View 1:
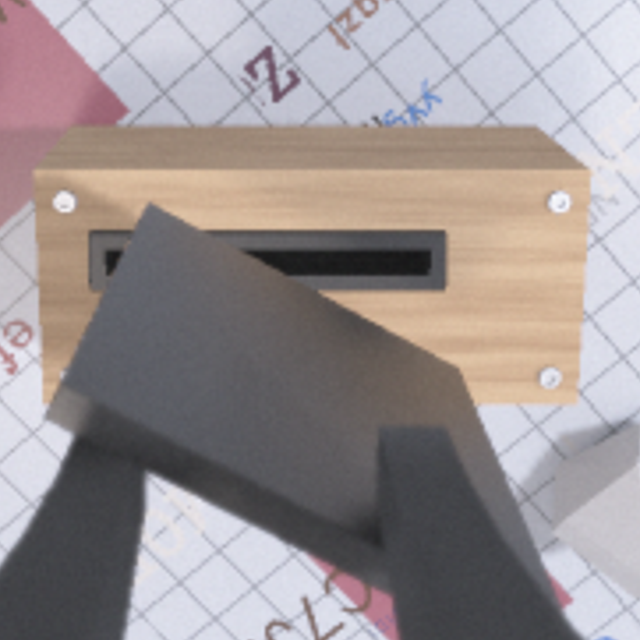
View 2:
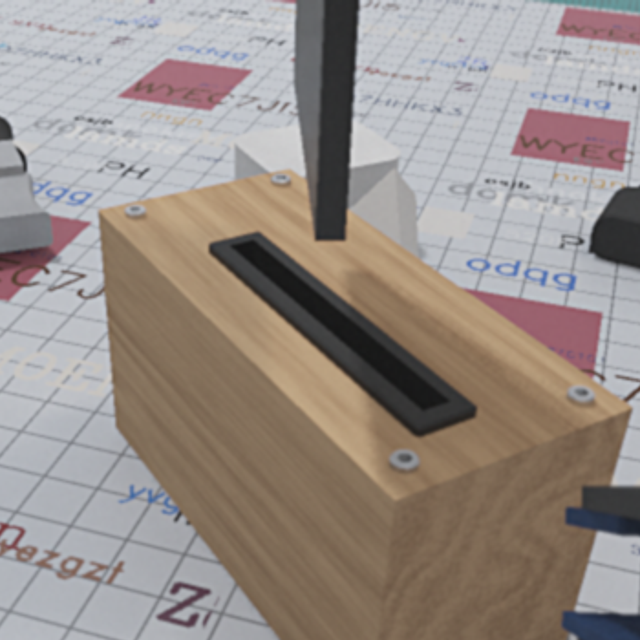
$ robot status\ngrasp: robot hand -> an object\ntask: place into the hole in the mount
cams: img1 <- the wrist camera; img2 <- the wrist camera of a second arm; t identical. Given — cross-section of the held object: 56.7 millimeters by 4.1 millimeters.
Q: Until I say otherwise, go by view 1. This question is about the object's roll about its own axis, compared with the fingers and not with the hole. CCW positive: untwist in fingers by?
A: +29°
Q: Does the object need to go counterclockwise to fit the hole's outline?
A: Yes
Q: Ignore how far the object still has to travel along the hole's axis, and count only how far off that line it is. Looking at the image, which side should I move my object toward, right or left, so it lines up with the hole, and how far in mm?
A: Left, 5.0 mm
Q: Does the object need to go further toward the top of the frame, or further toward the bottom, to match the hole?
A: Further toward the bottom
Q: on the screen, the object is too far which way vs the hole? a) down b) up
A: b
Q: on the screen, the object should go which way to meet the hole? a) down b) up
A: a
